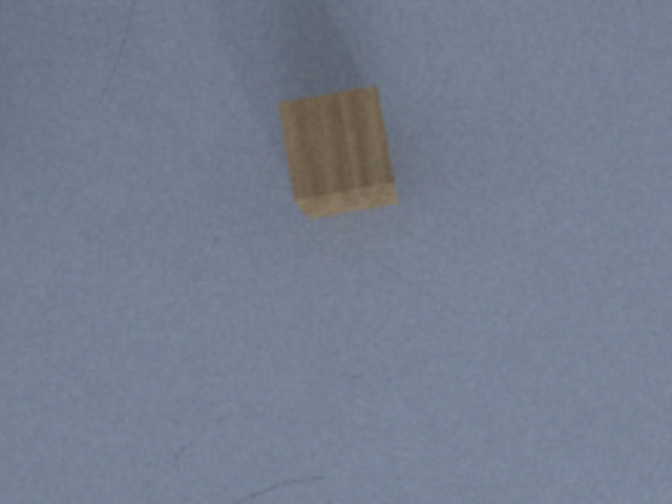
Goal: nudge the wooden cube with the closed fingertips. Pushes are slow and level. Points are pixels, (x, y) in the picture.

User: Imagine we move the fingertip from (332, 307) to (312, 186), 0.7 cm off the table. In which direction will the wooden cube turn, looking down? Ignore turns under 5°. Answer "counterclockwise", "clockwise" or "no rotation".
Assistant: clockwise
